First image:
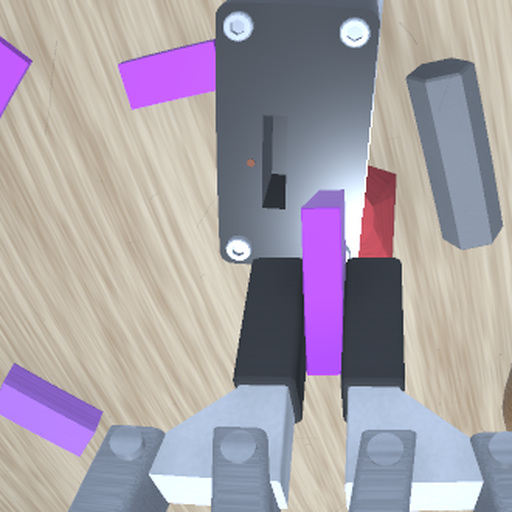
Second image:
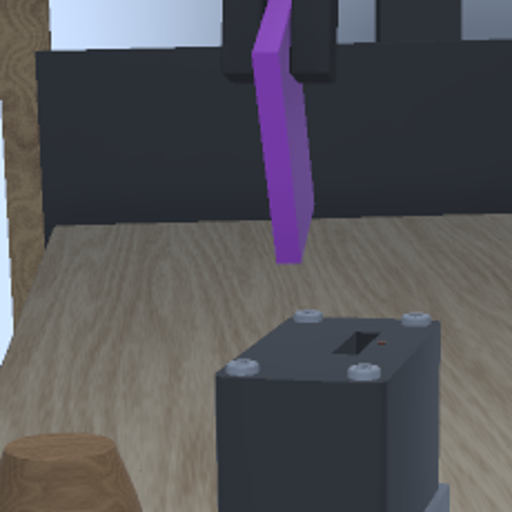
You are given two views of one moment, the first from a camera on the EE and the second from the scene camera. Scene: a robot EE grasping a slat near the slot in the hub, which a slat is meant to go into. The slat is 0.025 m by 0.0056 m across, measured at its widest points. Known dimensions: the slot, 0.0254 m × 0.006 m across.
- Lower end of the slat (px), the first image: [333, 246]
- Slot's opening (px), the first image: [274, 163]
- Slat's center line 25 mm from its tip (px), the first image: [329, 264]
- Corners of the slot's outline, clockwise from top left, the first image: [263, 115], [288, 116], [285, 209], [261, 207]
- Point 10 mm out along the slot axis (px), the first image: [269, 181]
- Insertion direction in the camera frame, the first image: [0.01, -0.57, 0.82]
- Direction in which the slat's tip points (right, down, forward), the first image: [-0.01, -0.19, 0.98]
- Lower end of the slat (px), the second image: [296, 234]
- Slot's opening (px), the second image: [356, 343]
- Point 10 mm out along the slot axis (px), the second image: [356, 299]
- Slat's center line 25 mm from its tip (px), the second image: [285, 137]
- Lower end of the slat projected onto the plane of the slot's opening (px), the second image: [297, 333]
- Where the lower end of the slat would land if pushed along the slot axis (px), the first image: [336, 198]

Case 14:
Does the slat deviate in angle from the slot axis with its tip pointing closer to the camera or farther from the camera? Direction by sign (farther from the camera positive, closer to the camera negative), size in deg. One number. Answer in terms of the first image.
24

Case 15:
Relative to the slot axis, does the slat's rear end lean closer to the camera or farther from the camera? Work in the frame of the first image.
Closer

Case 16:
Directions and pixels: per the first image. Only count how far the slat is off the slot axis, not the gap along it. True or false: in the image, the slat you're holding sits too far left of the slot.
False

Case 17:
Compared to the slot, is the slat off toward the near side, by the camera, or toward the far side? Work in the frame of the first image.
Toward the far side, 6 mm.

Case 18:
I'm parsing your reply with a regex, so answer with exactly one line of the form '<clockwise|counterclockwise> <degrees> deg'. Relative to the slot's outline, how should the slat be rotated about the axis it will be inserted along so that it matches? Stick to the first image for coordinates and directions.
clockwise 6 deg

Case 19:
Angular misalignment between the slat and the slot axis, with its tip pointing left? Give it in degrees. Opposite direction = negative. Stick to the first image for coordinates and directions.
-4

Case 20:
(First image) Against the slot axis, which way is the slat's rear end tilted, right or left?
Left

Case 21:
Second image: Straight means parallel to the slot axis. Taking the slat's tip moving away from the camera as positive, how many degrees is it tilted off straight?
23°
